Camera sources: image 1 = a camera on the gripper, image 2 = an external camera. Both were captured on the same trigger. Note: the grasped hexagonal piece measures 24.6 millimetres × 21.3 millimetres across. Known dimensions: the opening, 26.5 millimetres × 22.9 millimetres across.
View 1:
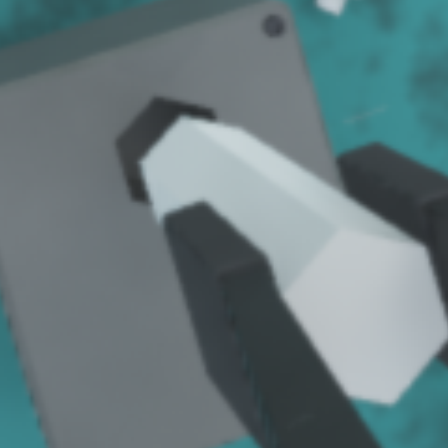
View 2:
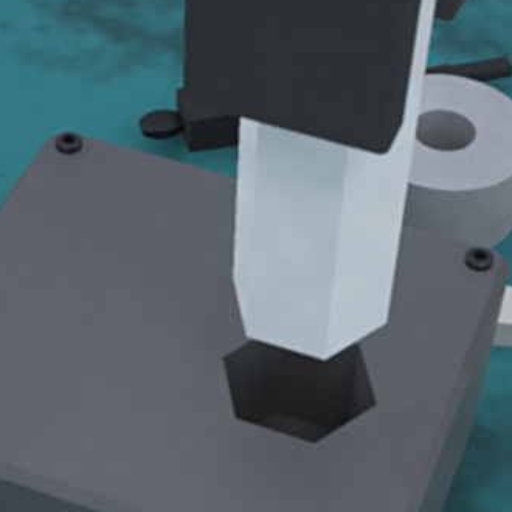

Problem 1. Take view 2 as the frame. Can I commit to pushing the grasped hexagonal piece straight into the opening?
Yes. It's lined up and straight, so push it straight in.

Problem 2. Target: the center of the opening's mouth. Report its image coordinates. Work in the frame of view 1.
[172, 154]

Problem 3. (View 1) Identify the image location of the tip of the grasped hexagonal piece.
[199, 175]

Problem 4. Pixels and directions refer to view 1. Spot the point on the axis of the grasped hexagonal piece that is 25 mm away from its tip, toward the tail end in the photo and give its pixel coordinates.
[244, 213]

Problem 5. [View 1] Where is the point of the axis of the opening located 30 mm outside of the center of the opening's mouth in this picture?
[218, 193]

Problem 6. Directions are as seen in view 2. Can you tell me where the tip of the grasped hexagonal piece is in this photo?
[308, 300]

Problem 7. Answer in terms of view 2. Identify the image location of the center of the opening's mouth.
[298, 380]

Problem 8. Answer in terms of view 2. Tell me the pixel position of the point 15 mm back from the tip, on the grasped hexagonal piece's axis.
[316, 227]

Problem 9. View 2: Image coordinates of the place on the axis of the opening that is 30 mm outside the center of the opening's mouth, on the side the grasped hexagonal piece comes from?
[313, 245]

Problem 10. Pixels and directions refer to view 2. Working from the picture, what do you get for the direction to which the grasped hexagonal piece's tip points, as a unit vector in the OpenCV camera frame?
[-0.02, 0.65, 0.76]

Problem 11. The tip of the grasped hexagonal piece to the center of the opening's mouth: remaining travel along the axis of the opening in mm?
18.6 mm

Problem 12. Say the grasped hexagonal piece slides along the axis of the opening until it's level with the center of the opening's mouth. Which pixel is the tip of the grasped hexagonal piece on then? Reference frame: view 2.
[300, 381]

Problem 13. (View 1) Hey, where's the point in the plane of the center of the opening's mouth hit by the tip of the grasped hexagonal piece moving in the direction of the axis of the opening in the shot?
[172, 153]

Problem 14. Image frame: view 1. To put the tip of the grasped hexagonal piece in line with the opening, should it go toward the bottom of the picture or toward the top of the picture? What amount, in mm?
0.3 mm down

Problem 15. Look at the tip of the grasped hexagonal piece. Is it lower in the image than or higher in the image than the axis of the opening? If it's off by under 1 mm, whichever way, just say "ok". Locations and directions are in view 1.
ok

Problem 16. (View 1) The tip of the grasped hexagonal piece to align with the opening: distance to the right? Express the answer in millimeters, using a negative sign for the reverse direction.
0.0
